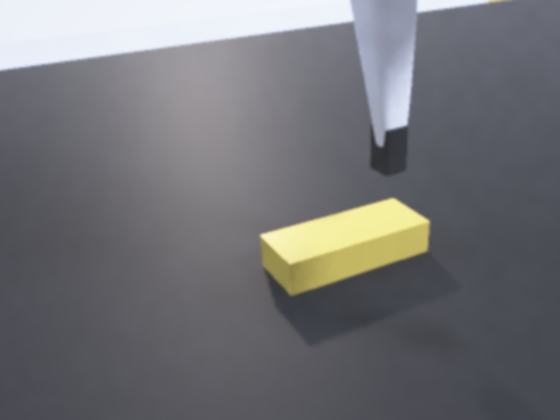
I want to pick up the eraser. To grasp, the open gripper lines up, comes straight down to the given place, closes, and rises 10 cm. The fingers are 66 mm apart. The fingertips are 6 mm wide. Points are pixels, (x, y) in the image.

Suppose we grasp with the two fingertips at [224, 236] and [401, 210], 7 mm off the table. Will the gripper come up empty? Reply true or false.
true
